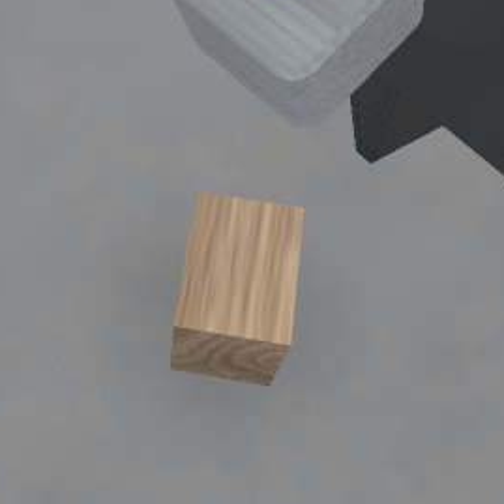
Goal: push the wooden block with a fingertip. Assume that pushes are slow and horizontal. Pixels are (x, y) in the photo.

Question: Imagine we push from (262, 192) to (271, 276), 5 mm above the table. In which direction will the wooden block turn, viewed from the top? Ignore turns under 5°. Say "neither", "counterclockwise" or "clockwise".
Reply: clockwise
